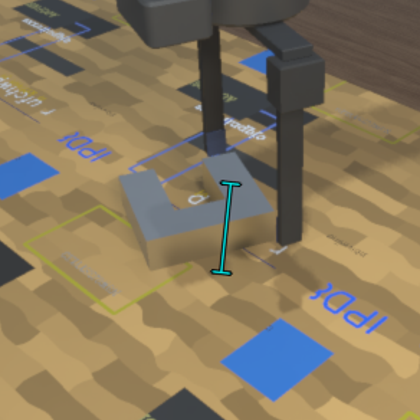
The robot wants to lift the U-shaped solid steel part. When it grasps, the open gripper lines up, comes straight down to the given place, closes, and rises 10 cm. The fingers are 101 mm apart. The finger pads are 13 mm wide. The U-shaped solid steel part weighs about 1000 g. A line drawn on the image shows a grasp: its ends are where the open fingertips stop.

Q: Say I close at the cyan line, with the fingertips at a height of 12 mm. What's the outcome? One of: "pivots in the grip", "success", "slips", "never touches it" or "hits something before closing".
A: hits something before closing
